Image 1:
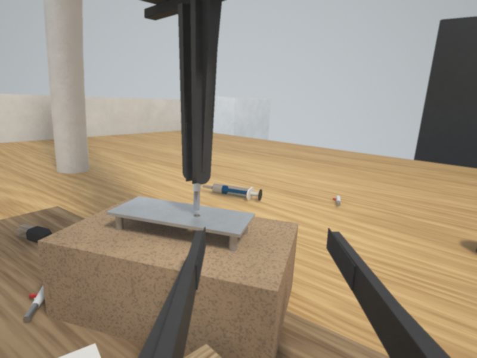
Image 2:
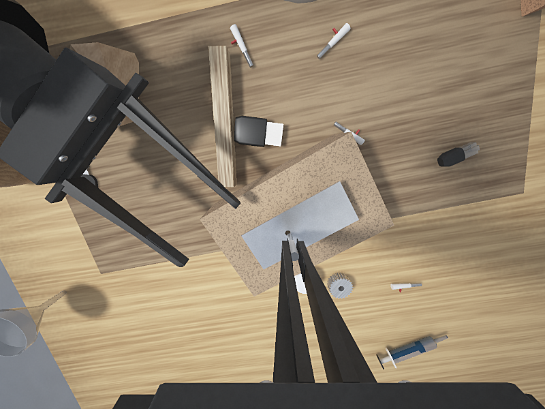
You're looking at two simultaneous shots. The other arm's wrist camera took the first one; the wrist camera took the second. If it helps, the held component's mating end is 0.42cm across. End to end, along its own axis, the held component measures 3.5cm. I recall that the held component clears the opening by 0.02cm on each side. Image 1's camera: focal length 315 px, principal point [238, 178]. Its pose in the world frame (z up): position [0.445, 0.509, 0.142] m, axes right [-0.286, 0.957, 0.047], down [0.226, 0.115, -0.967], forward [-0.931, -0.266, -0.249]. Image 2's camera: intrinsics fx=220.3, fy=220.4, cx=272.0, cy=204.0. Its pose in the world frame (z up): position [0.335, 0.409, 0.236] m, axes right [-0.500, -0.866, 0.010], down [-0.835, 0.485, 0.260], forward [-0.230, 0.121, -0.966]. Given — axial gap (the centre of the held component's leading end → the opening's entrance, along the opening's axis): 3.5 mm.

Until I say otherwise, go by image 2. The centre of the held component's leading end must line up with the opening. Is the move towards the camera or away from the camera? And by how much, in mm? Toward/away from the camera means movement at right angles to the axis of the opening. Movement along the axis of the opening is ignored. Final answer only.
1 mm towards
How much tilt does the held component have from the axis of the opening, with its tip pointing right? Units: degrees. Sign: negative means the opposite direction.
0
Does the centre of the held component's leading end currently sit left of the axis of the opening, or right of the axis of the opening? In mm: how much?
1 mm right
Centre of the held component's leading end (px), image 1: [196, 209]
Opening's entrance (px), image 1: [196, 215]
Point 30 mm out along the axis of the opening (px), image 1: [197, 170]
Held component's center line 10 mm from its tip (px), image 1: [196, 194]
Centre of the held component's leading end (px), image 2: [289, 235]
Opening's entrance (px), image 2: [287, 233]
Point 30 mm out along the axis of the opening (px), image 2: [291, 249]
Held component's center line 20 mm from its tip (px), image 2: [292, 246]
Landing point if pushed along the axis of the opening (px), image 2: [289, 233]
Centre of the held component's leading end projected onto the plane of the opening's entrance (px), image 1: [196, 214]
